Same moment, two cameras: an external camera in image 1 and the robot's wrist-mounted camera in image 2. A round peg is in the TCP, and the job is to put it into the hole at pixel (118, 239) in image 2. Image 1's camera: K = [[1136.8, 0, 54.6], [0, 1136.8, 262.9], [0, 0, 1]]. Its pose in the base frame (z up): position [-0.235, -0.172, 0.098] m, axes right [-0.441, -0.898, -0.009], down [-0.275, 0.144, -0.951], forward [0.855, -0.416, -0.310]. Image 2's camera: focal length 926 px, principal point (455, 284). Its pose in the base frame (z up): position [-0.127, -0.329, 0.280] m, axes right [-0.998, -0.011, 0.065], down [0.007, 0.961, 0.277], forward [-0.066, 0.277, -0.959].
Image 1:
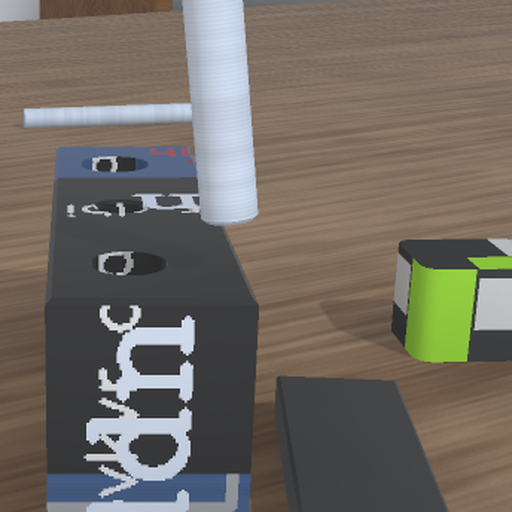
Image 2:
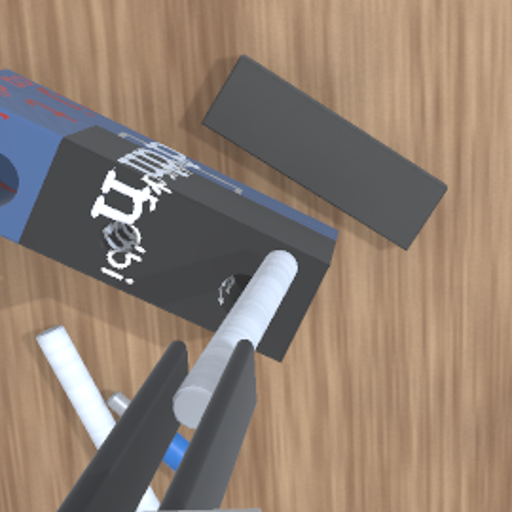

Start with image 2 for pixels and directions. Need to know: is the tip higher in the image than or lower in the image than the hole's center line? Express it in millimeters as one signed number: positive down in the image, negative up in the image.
5.4

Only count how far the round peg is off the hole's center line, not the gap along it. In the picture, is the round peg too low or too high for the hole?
It's too low in the picture.

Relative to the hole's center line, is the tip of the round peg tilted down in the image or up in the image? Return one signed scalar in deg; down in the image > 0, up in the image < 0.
-4

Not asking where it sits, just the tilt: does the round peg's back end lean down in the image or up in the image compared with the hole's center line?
Down
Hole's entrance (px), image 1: (120, 206)
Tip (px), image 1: (229, 219)
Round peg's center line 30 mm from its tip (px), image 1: (213, 17)
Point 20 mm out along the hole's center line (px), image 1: (121, 99)
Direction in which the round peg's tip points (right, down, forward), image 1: [0.12, 0.96, 0.27]
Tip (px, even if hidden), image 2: (281, 265)
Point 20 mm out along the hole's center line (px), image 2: (94, 258)
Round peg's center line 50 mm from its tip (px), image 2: (231, 347)
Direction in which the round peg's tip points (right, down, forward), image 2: [0.02, -0.35, 0.94]
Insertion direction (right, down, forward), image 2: [-0.07, -0.28, 0.96]
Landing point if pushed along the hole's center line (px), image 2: (284, 257)
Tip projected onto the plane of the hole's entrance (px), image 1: (227, 273)
